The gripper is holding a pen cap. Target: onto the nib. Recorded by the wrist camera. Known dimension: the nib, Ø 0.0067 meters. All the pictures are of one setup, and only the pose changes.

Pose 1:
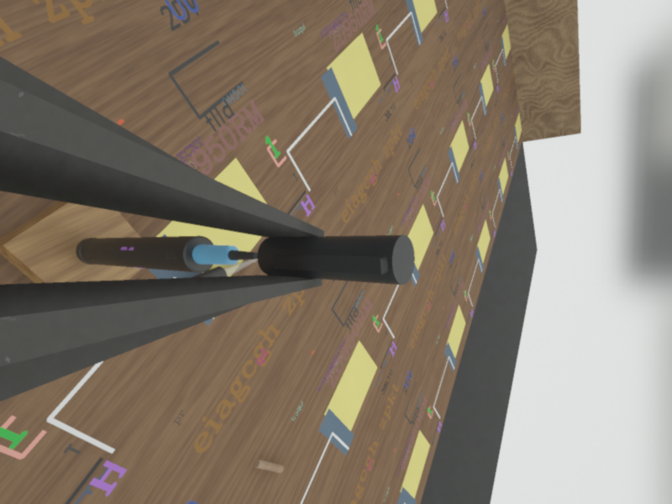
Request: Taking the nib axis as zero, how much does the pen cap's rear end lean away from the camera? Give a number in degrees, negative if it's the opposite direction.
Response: 0.0
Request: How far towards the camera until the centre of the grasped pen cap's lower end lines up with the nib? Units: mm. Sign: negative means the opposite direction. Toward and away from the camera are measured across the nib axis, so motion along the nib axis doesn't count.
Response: 0.0
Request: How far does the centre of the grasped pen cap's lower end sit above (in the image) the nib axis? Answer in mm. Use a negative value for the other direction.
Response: 0.0
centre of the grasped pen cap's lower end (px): (271, 256)

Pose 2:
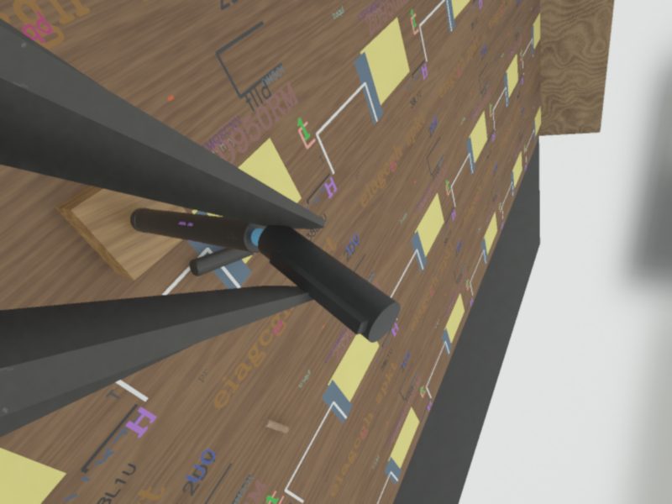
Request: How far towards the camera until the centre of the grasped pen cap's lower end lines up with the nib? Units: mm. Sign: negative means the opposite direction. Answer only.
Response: -23.1
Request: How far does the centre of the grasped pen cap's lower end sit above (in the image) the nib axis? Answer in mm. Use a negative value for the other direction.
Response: 0.3
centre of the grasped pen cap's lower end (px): (273, 238)

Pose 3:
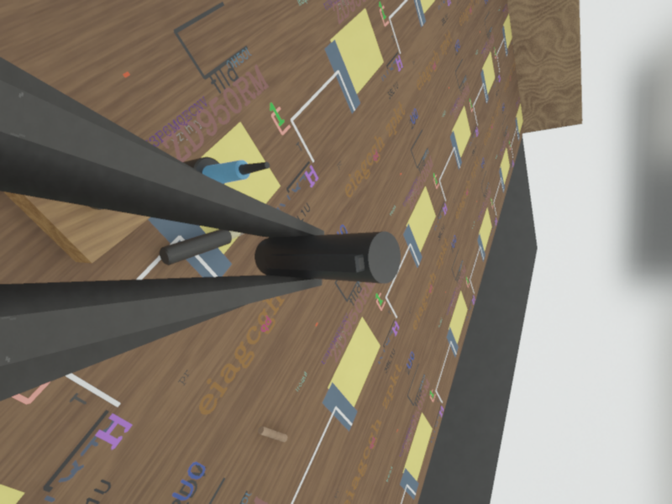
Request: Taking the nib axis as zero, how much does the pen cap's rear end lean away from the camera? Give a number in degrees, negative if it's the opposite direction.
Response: -8.4
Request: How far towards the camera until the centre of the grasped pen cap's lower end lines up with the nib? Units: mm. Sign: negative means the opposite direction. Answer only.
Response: -5.4
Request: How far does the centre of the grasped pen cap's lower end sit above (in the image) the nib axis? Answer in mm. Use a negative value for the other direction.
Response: -26.6
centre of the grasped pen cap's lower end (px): (270, 256)

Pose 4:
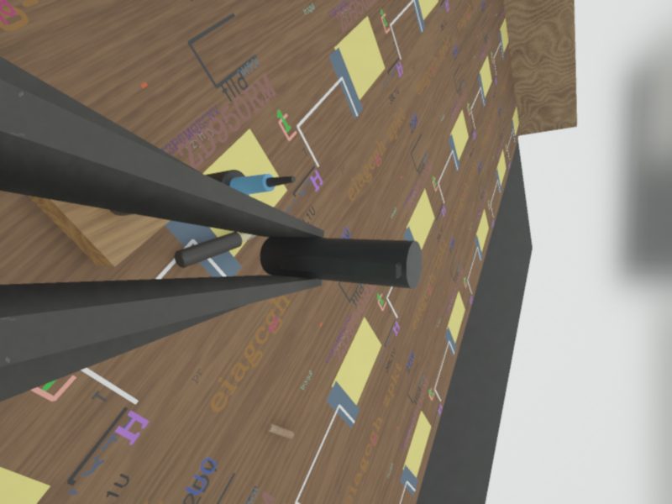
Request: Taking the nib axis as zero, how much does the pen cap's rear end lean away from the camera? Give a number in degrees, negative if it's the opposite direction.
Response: 5.4
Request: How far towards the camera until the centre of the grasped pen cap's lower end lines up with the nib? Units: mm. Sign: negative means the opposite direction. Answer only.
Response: -17.5
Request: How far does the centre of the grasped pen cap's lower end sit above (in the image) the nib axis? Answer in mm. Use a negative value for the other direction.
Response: -22.6
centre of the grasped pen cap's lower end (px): (272, 255)

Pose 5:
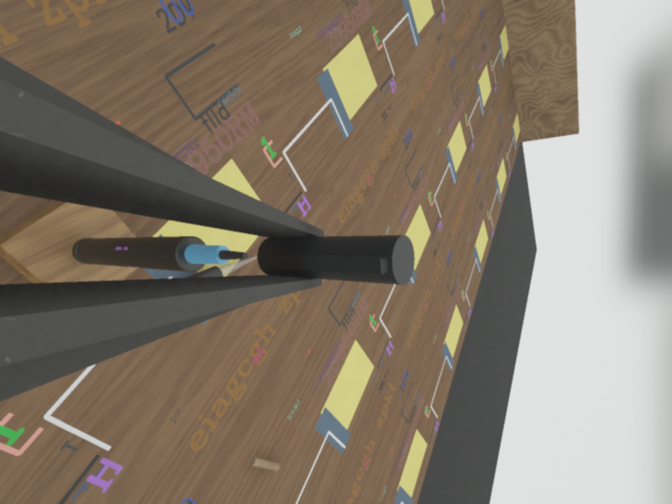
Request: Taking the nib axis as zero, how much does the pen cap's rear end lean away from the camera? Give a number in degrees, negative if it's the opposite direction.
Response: 0.0
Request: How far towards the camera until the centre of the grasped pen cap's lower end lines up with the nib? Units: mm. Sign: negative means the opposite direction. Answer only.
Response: 0.0
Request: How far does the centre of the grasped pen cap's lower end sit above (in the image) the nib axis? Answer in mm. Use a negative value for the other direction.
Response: 0.0
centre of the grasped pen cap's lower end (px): (271, 256)

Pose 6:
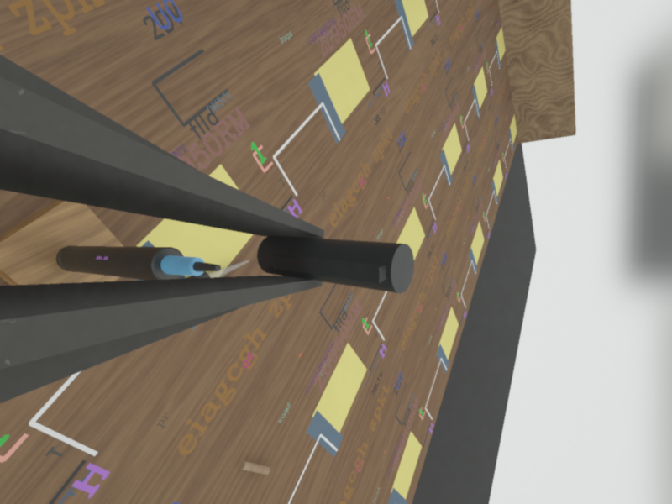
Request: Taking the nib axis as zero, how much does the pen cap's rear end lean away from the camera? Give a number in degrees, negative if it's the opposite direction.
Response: -0.2
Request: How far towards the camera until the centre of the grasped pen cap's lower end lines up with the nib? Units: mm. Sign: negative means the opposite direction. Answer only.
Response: 4.1
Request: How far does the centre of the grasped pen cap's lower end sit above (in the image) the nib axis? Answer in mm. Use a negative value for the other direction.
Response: 4.7
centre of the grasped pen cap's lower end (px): (271, 254)

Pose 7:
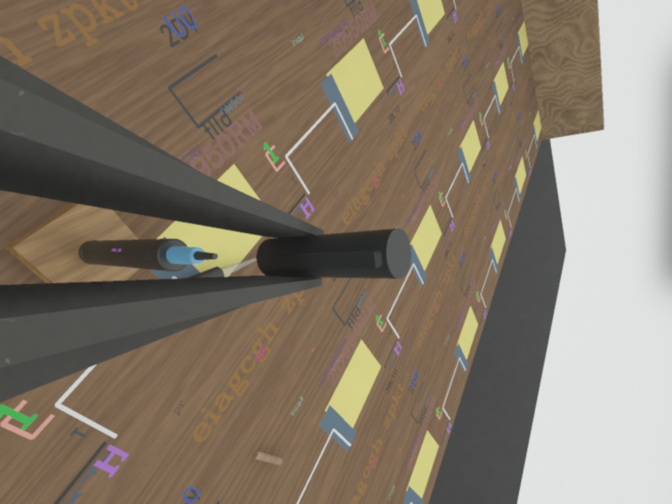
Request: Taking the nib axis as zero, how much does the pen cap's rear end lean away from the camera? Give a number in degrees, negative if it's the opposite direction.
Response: 1.3
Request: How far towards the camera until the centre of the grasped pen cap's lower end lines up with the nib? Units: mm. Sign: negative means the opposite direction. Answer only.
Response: 1.5
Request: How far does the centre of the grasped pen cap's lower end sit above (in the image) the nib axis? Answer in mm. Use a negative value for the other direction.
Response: 0.1
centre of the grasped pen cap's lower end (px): (270, 257)
